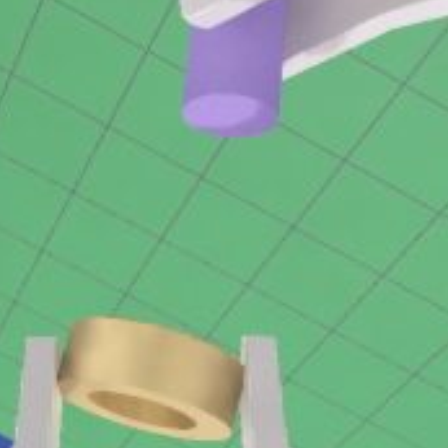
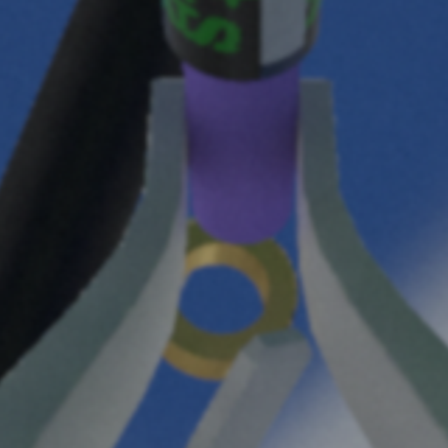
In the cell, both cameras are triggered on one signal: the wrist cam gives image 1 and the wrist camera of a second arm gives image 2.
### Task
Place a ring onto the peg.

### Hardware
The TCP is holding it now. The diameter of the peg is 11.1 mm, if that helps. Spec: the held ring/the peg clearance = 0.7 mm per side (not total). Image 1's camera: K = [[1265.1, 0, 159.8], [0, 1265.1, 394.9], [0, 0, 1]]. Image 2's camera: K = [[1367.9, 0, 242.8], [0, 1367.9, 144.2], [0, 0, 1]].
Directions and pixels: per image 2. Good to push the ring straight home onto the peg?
Not yet. Tilt the ring's back end 5.7 deg to the right and 7.7 deg toward the viewer, pivoting on its leading end. Shift the ring 2.6 mm to the right and 4.8 mm toward the viewer. Then guide it straight on.
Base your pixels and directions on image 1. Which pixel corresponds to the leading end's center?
(159, 350)
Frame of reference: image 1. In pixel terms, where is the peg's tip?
(230, 116)
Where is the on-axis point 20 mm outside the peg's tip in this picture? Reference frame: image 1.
(214, 282)
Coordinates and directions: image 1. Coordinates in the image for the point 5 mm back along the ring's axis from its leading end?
(147, 392)
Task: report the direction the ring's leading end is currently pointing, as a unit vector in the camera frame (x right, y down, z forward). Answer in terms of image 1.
[0.26, -0.94, 0.22]
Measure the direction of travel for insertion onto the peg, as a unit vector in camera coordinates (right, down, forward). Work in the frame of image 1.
[0.10, -0.97, 0.23]
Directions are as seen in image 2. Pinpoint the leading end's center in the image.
(221, 287)
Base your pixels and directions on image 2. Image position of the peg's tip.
(242, 200)
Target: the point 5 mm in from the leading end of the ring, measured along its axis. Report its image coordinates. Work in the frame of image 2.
(218, 301)
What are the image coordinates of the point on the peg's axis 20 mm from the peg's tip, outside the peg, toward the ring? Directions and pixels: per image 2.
(242, 289)
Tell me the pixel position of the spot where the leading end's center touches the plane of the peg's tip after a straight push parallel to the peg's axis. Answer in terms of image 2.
(218, 164)
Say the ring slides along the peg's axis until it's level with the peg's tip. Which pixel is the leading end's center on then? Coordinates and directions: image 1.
(183, 114)
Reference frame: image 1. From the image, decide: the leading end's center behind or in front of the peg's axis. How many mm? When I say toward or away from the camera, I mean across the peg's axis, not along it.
0.6 mm behind
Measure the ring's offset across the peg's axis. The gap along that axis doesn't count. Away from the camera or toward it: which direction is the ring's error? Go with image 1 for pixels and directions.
Away from the camera.
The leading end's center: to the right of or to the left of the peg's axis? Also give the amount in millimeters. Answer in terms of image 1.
5.4 mm left
